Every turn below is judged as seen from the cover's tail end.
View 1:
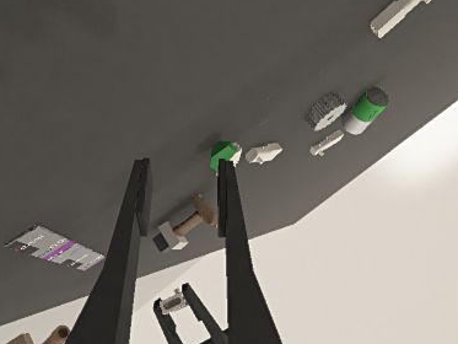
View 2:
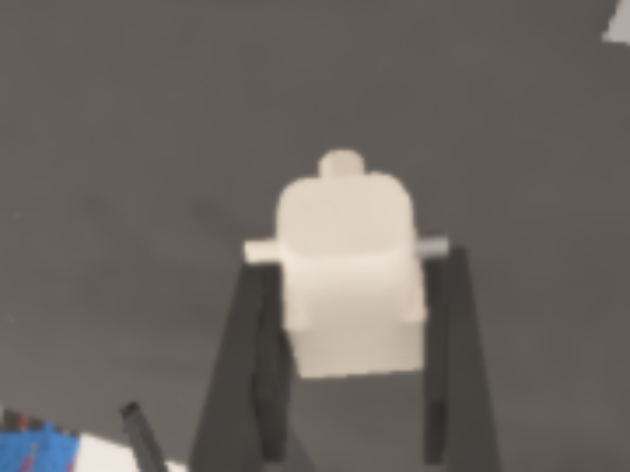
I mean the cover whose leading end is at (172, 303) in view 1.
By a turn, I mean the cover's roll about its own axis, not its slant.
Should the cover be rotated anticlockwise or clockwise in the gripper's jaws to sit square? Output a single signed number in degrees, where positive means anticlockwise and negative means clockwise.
-5
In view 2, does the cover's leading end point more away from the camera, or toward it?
away
